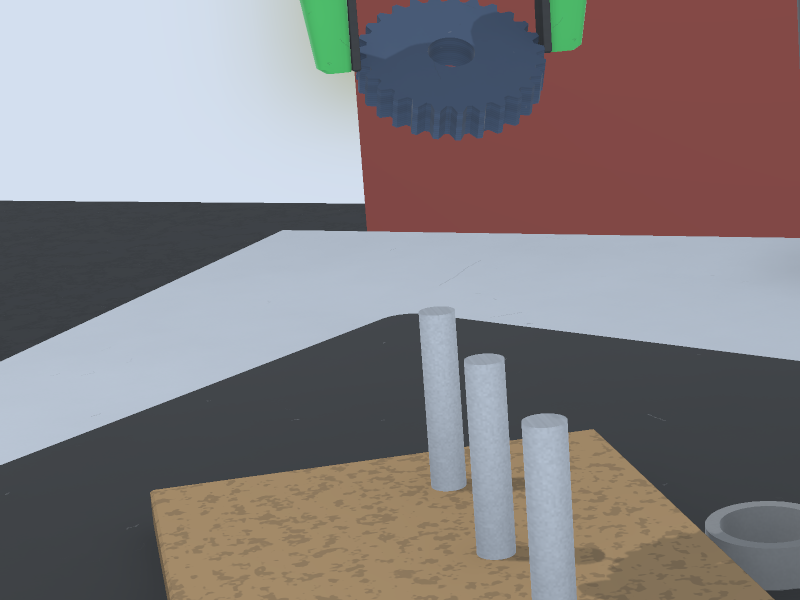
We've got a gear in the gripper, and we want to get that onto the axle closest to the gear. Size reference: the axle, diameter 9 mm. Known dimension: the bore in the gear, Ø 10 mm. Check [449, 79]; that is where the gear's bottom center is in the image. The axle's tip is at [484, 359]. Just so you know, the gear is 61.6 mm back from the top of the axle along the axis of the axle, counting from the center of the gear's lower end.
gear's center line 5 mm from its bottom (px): [450, 61]
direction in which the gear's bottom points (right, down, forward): [-0.04, 0.70, 0.71]
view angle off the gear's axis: 52°
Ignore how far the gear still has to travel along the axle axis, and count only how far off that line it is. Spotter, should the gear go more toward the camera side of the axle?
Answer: Yes
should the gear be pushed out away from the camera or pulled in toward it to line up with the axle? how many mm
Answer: pulled in toward the camera, 2 mm
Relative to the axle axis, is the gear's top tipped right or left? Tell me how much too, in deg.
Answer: right, 6°
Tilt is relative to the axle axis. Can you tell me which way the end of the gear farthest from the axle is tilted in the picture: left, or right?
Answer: Right
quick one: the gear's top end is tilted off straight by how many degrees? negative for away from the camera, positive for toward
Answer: +32°
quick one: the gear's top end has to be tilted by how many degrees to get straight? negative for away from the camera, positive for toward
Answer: -32°
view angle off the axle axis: 74°
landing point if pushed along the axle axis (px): [467, 358]
